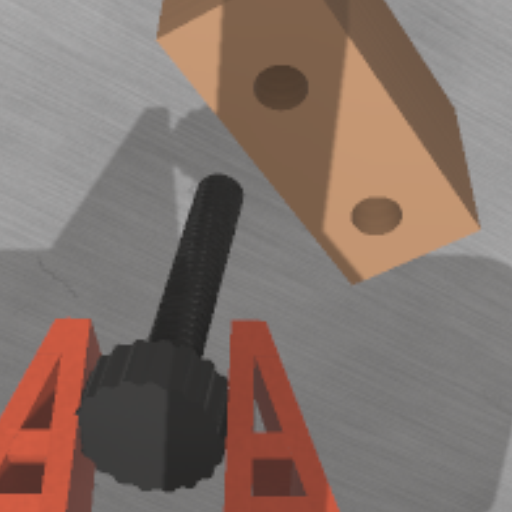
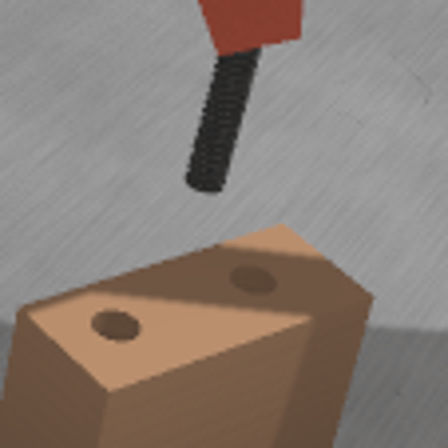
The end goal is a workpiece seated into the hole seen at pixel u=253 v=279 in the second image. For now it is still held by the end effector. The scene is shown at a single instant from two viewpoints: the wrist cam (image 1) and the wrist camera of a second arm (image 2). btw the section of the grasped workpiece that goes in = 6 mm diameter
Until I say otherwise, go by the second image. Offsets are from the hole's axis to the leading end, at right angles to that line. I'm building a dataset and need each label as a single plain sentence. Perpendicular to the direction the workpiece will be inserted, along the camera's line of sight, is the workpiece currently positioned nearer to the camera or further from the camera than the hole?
It is positioned further from the camera.

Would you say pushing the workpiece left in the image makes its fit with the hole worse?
Yes

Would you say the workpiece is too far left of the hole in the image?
Yes

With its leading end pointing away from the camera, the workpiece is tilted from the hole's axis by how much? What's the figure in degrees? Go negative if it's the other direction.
-8.1

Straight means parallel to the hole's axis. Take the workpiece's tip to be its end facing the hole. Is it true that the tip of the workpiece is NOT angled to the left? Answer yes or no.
no

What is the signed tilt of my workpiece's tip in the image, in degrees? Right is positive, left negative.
-2.4°
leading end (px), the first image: [220, 192]
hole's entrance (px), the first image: [281, 88]
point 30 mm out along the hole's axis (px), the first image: [280, 252]
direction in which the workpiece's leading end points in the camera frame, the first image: [0.13, -0.49, 0.86]
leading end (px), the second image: [203, 185]
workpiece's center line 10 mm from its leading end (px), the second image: [220, 121]
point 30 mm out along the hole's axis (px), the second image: [296, 100]
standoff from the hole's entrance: 10.5 mm
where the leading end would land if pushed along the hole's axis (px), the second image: [189, 246]
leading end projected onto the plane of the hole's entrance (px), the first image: [224, 140]

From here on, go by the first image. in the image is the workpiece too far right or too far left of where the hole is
too far left

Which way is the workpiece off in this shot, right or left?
It's off to the left.
